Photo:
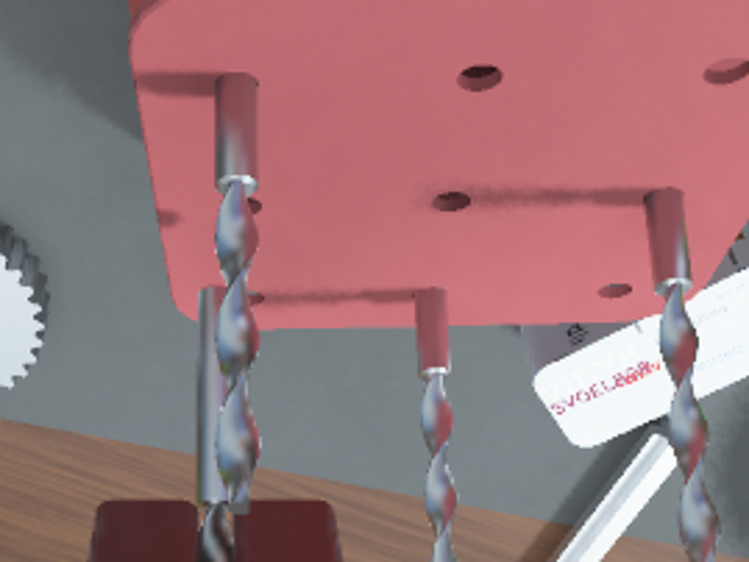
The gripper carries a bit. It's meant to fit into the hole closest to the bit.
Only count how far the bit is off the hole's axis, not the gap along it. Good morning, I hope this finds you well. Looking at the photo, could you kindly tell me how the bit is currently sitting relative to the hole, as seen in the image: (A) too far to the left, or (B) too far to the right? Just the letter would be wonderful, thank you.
A

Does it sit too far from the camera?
Yes.
